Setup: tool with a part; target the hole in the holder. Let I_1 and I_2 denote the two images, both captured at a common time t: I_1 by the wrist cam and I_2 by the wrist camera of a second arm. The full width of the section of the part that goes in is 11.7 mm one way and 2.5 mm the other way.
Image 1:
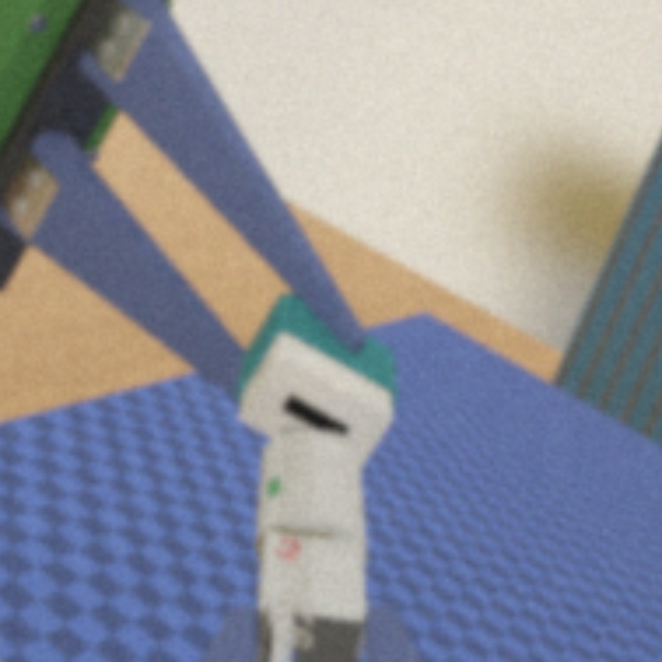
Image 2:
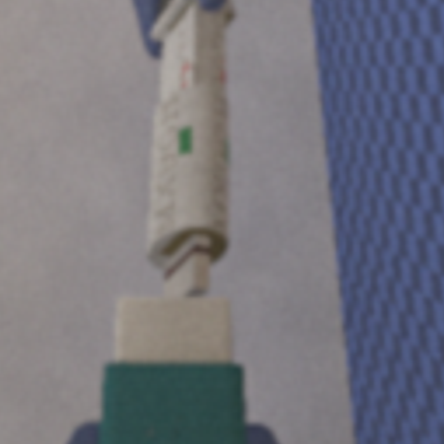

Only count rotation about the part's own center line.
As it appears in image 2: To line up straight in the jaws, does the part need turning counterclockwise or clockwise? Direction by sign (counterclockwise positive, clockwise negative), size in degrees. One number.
-8
